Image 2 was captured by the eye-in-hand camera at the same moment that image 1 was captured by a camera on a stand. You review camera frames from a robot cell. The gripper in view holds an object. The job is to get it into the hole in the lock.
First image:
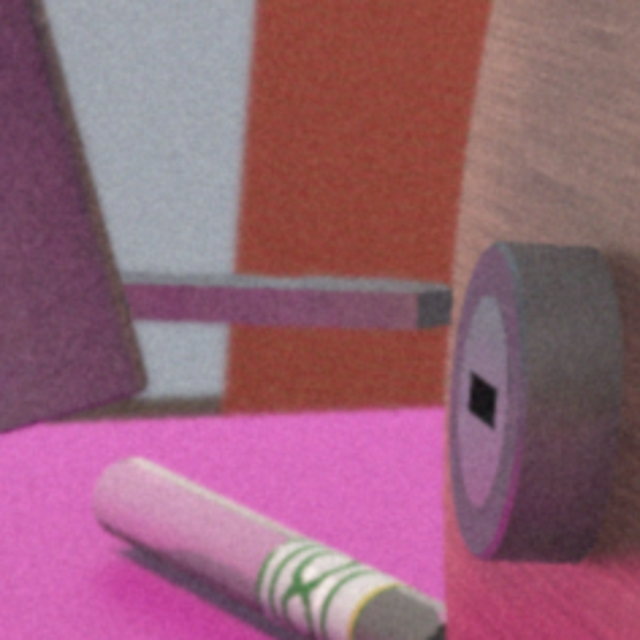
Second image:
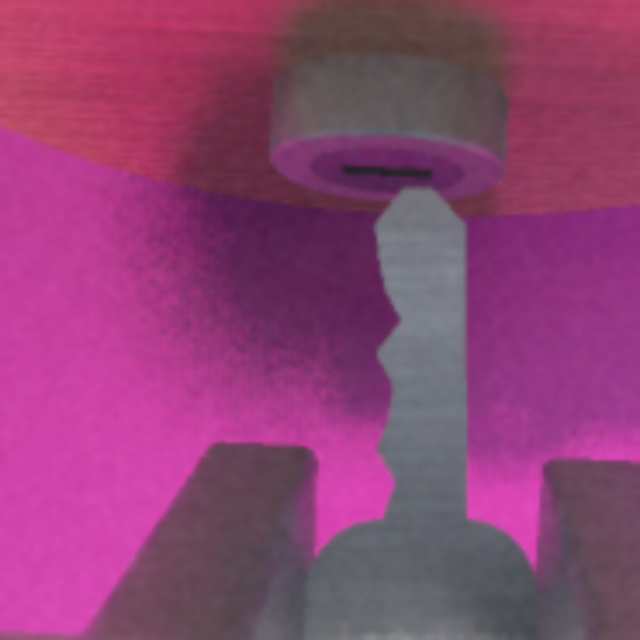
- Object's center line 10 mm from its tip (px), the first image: (293, 299)

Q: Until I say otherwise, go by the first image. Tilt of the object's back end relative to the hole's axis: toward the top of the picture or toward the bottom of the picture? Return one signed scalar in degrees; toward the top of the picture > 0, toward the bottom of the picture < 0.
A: -2

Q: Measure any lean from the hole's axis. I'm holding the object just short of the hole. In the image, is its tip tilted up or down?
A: Up

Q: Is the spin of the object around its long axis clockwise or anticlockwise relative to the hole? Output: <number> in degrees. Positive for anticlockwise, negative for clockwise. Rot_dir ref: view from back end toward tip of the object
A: 0
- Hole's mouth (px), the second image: (387, 170)
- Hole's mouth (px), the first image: (483, 400)
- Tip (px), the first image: (447, 304)
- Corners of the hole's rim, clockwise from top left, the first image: (472, 370), (498, 389), (494, 430), (468, 410)
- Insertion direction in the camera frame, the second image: [0.05, -1.00, 0.07]
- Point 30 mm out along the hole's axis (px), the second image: (370, 510)

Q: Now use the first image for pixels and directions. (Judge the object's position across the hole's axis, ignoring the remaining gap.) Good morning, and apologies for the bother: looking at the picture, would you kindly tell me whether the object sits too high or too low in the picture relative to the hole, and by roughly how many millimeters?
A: Too high, by 6 mm

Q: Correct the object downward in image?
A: Yes
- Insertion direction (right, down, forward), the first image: [0.96, 0.06, 0.28]
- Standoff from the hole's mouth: 4 mm
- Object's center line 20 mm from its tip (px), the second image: (419, 431)
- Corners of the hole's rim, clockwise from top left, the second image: (341, 164), (433, 168), (432, 177), (342, 173)
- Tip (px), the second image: (417, 191)
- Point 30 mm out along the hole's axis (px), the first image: (16, 375)

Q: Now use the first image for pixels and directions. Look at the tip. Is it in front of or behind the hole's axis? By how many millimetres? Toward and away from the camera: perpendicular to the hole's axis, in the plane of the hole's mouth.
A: 4 mm in front

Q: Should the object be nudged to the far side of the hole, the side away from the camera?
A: Yes
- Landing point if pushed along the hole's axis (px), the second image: (419, 150)
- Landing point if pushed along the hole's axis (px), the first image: (501, 308)

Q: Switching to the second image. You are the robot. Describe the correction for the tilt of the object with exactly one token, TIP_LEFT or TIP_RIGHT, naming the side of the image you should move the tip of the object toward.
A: TIP_RIGHT

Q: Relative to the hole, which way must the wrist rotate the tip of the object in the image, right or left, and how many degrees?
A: Right, 3 degrees

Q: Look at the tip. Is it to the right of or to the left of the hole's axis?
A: Right

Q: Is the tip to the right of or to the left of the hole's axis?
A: Right
